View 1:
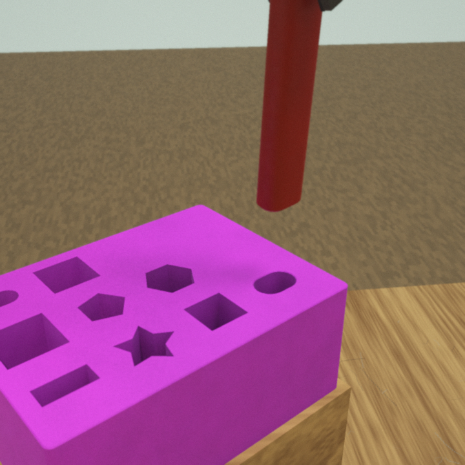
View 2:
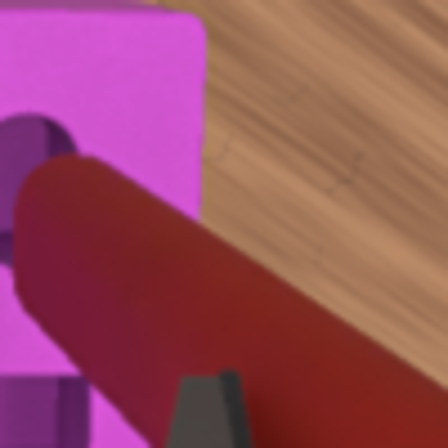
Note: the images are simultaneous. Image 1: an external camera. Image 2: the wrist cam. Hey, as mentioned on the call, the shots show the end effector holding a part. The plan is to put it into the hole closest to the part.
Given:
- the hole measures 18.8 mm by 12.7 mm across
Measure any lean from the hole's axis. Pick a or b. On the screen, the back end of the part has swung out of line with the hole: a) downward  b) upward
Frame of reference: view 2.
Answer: a

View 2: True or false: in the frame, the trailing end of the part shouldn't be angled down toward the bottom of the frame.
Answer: True

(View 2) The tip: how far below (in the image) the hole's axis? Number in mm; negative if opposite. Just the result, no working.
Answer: 0

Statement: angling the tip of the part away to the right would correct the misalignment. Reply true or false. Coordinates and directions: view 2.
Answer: true

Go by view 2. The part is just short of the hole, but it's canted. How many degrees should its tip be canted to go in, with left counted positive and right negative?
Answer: -6°
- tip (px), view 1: (278, 201)
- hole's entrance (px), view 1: (274, 281)
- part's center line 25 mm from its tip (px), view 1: (284, 141)
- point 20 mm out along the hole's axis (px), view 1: (276, 238)
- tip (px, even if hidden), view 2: (69, 241)
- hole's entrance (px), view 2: (26, 193)
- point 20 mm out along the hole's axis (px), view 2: (48, 218)
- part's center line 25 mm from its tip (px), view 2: (137, 298)
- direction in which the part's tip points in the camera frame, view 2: [-0.19, -0.24, 0.95]
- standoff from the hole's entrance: 36 mm
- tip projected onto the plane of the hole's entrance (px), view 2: (27, 193)
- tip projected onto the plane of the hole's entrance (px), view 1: (275, 282)

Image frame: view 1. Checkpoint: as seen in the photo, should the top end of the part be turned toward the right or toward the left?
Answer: left

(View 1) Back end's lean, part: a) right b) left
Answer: a
